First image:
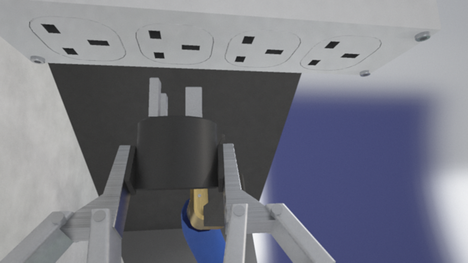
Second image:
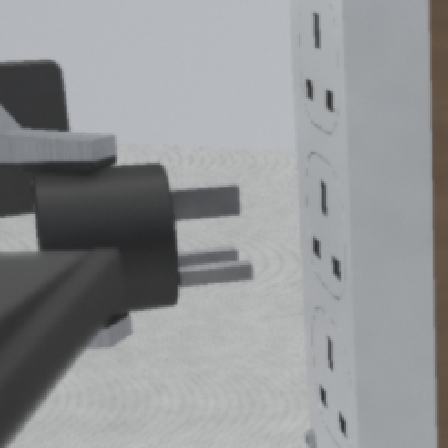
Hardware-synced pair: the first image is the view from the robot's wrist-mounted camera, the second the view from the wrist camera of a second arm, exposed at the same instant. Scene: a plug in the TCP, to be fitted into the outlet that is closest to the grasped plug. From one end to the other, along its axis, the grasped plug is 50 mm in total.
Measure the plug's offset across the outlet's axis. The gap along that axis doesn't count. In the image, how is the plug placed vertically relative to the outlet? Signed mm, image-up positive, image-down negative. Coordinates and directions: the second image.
+2 mm

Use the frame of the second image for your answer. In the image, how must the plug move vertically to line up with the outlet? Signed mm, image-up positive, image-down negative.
-2 mm
